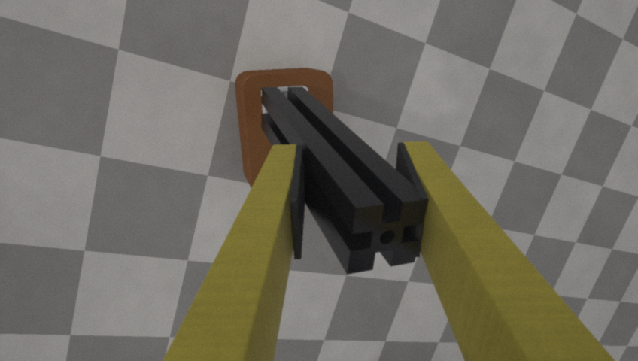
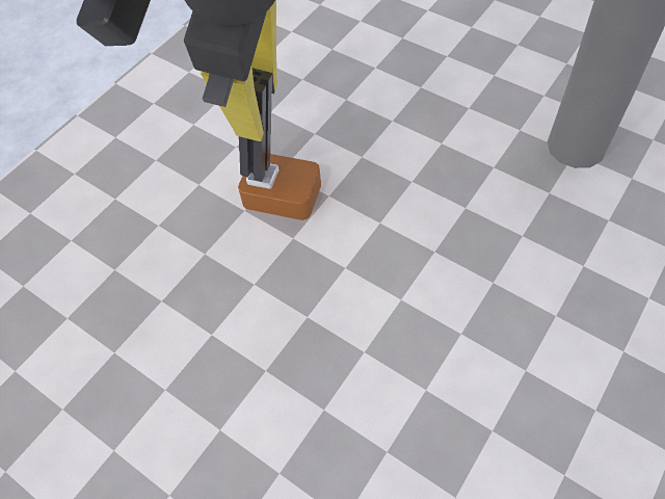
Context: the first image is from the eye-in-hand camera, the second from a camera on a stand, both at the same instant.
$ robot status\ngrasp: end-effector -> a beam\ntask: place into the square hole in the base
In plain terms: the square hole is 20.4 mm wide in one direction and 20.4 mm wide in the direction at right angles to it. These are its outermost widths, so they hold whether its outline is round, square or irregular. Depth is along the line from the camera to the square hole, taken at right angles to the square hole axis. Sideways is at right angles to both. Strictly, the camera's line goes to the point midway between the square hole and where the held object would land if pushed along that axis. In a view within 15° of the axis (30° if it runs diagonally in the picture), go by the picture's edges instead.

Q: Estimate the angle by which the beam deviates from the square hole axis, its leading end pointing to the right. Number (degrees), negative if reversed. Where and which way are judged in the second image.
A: -7
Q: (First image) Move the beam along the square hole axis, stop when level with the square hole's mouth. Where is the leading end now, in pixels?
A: [277, 105]
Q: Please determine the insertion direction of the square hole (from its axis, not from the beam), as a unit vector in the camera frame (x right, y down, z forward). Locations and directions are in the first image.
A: [-0.33, -0.31, 0.89]
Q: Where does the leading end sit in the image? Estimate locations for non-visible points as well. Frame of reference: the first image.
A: [281, 107]
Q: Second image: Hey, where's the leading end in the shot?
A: [255, 169]
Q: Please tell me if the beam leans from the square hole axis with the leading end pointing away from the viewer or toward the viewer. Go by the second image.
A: Away
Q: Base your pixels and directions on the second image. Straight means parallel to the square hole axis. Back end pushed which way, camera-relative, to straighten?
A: Away from the camera.
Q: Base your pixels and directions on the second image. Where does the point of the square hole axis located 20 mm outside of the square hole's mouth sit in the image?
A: [259, 158]
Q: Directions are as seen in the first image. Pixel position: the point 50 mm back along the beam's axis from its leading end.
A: [313, 146]
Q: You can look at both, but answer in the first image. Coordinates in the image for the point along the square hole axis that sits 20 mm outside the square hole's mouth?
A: [298, 117]
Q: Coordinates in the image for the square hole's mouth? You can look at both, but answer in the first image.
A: [287, 111]
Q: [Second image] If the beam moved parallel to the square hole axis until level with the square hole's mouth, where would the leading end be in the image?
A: [256, 176]
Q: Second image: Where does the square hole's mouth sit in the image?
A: [262, 172]
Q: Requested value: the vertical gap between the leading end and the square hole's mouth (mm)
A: 8.5 mm
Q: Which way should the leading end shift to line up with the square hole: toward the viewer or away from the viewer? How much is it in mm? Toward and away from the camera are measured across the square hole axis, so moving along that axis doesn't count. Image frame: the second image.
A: Away, 2.5 mm
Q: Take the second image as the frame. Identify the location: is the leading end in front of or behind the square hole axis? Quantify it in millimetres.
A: In front, 2.5 mm
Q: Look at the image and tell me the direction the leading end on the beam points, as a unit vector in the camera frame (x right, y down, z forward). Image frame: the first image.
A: [-0.32, -0.45, 0.83]
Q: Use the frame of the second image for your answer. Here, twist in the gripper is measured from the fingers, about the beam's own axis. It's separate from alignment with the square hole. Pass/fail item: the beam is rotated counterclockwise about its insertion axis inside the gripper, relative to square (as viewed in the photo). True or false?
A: False
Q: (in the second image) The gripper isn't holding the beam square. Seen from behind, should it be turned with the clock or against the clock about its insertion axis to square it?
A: It should be turned against the clock.
